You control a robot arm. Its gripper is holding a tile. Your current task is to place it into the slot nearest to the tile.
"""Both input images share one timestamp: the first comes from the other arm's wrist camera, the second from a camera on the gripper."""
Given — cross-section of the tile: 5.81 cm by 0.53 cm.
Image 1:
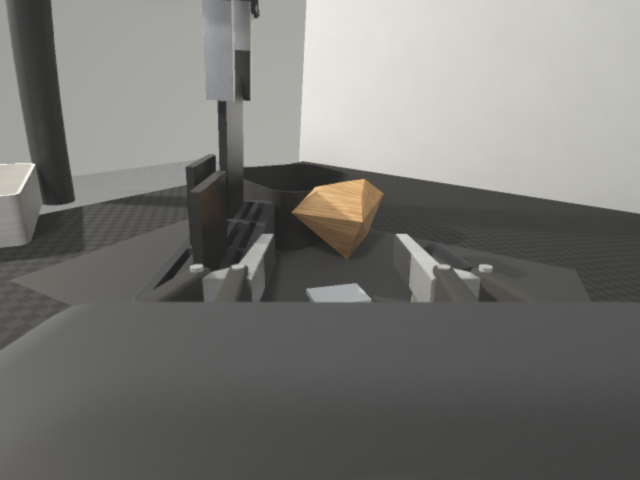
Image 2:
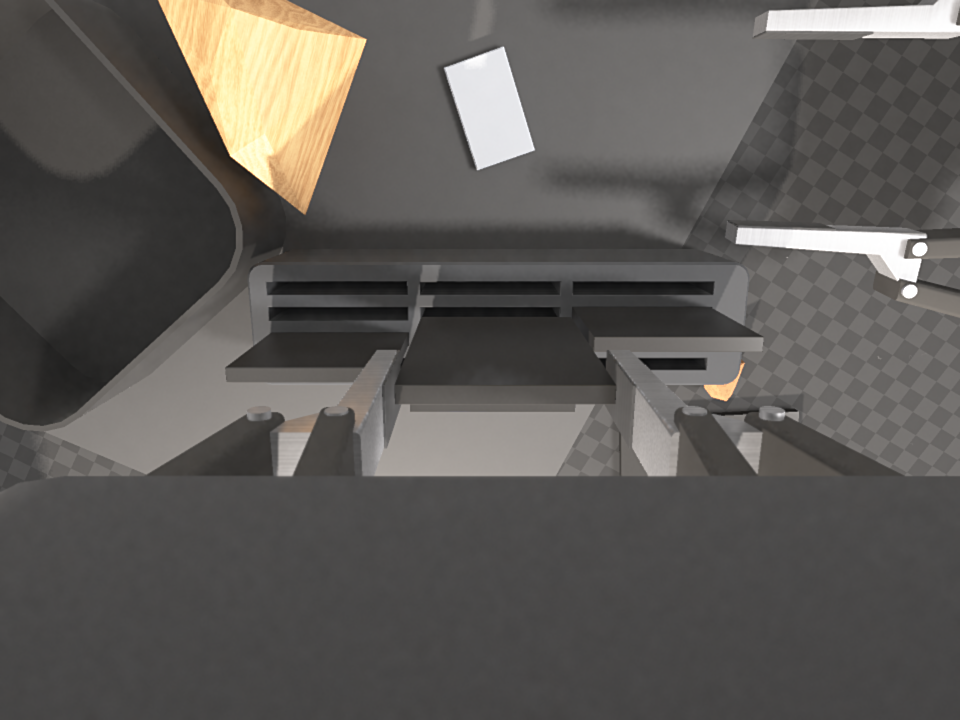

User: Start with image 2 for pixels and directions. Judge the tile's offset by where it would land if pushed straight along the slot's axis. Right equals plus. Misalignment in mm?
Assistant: 1.9 mm
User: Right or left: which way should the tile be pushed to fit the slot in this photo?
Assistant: It should be pushed to the left.
